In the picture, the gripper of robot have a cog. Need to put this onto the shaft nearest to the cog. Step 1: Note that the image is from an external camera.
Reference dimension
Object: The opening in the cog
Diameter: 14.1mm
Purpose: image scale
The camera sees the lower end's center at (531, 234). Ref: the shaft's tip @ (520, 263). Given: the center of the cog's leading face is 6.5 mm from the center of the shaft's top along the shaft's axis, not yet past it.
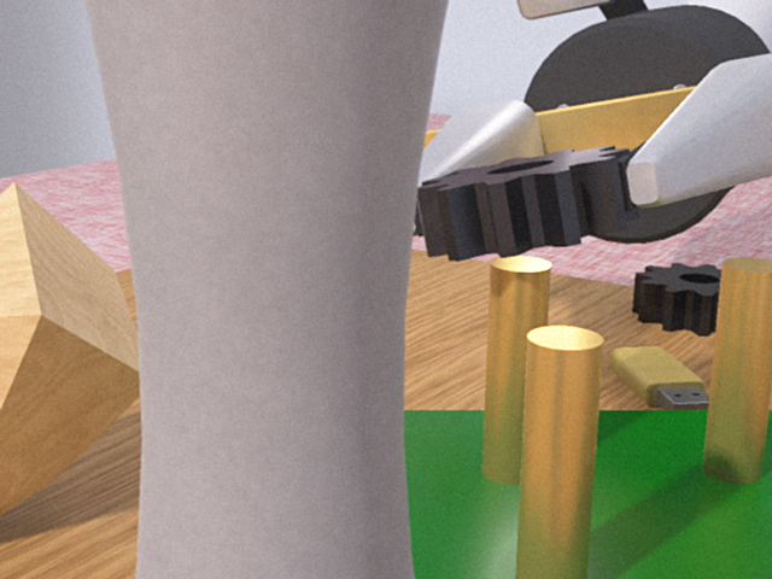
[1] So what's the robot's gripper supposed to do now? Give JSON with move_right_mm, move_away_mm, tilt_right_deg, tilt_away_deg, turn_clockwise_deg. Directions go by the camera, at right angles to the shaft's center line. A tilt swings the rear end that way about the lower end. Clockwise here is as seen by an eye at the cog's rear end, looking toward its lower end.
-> {"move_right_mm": -2.1, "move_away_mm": 0.5, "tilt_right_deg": 12, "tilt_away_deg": -3, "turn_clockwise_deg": 0}
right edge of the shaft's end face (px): (551, 265)
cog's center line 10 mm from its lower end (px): (523, 188)
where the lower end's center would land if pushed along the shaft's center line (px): (530, 264)
